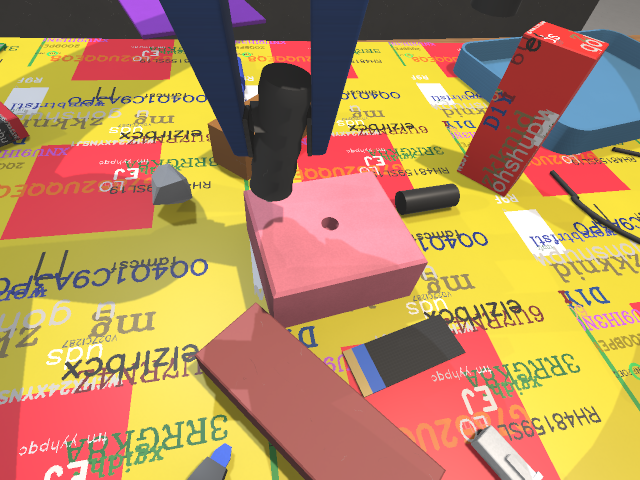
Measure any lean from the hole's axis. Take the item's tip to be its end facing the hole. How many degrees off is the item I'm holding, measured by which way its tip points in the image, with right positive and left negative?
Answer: -7°
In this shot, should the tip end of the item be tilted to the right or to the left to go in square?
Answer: It should be tilted to the right.
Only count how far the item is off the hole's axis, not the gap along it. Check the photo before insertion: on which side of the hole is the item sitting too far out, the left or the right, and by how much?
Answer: The left, 26.4 mm
